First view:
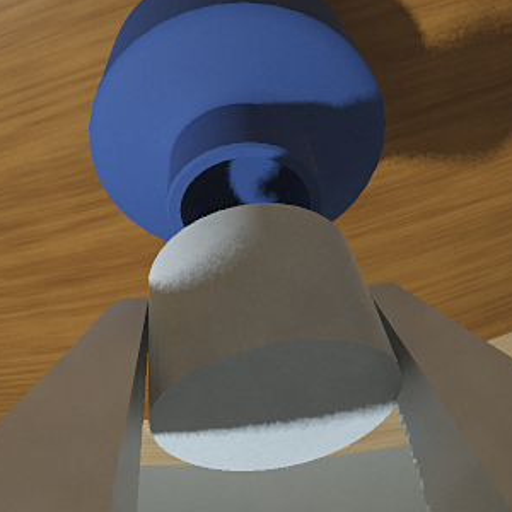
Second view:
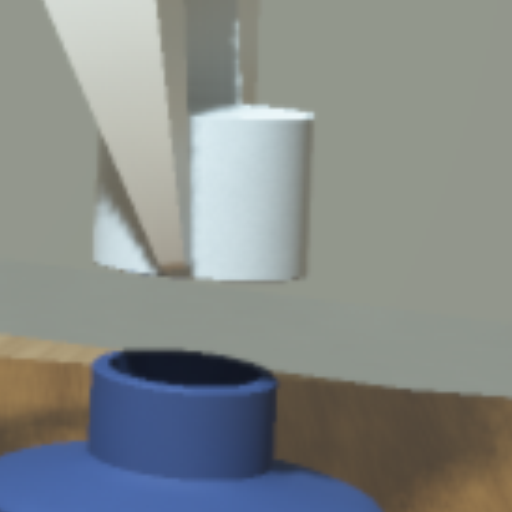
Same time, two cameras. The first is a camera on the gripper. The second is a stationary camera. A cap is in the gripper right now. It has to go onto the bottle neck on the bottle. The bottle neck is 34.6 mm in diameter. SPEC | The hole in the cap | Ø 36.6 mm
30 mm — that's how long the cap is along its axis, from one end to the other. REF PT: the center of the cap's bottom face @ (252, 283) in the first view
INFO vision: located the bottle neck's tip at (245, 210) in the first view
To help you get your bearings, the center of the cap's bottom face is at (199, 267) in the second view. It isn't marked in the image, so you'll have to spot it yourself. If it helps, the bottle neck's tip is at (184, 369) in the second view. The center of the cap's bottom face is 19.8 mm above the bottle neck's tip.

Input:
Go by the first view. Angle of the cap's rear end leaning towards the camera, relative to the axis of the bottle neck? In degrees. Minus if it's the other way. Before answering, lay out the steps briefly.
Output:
Leading end at (252, 283)
30 mm back along its center line: (279, 417)
If it were straight, that would be at (264, 421)
The difference has a component of 2.1 px towards the camera
At about 2.87 px/mm, that's 2.1 / 2.87 = 0.7 mm
Its rear end leans asin(0.7 / 30) = 1° that way, so its leading end points away from the camera
Final answer: 1
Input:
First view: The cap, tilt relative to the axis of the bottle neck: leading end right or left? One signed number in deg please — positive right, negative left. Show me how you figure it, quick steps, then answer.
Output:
Leading end at (252, 283)
30 mm back along its center line: (279, 417)
If it were straight, that would be at (264, 421)
The difference has a component of 14.9 px right
At about 6.5 px/mm, that's 14.9 / 6.5 = 2.3 mm
Its rear end leans asin(2.3 / 30) = 4° that way, so its leading end points left
Final answer: -4
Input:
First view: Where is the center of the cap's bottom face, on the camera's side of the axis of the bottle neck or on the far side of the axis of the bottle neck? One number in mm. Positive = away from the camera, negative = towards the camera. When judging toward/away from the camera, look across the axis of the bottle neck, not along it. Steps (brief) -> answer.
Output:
The first view: leading end at (252, 283), bottle neck at (245, 210)
The second view: leading end at (199, 267), bottle neck at (184, 369)
Let g be the gap along the axis, d the offset away from the first view's camera, and s the offset to the right in the first view
s ≈ -0.1 mm
In the first view it looks 14.2 mm out along the axis: 0.65 g + 0.76 d = 14.2
In the second view it looks 19.2 mm out along the axis: 0.98 g - 0.03 d + 0.22 s = 19.2
Solving: g = 19.7 mm, d = 1.9 mm
Final answer: 1.9
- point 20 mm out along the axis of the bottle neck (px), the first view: (252, 278)
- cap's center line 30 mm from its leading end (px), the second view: (206, 109)
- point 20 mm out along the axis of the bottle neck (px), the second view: (190, 265)
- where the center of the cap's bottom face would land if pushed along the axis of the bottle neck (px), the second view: (194, 370)
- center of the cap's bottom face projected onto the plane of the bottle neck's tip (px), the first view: (246, 217)
